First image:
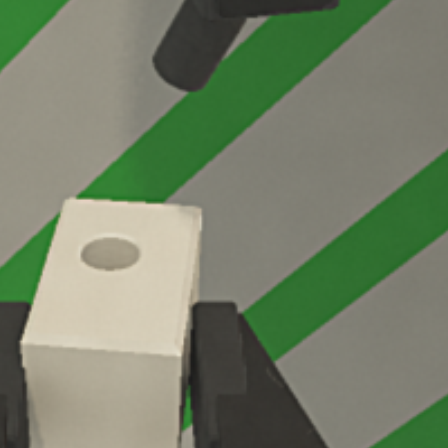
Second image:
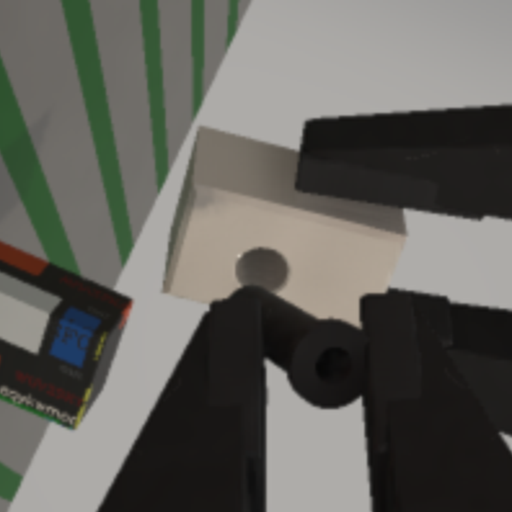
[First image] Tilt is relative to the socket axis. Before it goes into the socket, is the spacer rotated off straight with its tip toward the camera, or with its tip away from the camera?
It's rotated with its tip away from the camera.

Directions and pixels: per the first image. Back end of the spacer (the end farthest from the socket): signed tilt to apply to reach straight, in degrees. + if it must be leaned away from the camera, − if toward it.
16.6°

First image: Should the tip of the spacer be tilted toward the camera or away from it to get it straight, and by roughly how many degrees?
Toward the camera, 16.6°

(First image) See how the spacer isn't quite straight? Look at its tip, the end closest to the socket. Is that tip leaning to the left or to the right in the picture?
Left

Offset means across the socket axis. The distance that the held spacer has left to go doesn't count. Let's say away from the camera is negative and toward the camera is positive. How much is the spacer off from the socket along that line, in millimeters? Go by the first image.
-2.9 mm

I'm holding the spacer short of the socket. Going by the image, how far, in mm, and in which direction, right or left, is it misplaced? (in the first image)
9.5 mm, right
